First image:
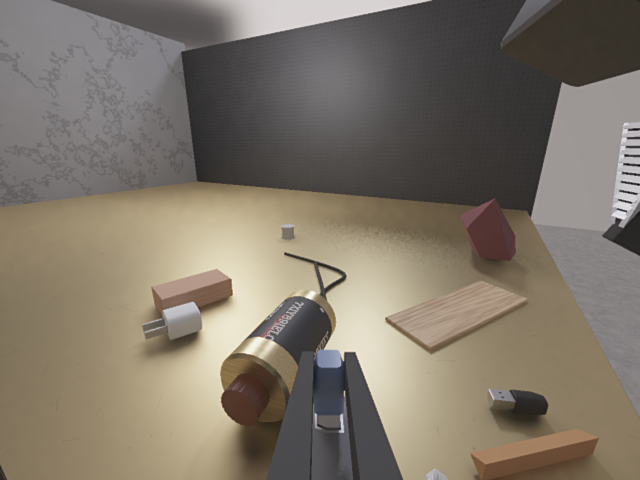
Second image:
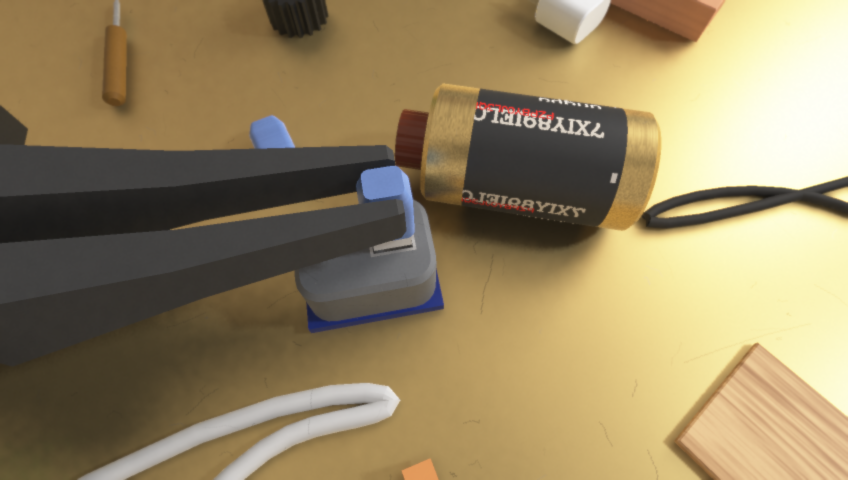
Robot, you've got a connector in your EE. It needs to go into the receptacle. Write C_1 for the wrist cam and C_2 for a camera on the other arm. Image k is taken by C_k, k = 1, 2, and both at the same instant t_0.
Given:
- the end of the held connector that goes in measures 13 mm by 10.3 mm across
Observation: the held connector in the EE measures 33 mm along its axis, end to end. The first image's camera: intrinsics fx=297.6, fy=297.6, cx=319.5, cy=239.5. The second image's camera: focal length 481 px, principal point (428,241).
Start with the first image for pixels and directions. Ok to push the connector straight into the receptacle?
Yes. It's lined up and straight, so push it straight in.
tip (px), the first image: (328,415)
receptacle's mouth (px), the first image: (328,417)
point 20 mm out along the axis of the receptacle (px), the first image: (329,383)
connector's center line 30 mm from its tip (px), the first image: (329,363)
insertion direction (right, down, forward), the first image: [0.00, 0.95, 0.31]
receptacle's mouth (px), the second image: (390,236)
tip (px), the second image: (390,234)
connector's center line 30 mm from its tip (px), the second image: (383,187)
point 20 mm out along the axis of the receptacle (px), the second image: (386,207)
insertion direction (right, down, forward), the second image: [0.00, 0.44, 0.90]
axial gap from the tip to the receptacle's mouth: 1.0 mm
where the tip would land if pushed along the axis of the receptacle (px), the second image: (391,236)
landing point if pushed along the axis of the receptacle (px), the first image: (328,417)
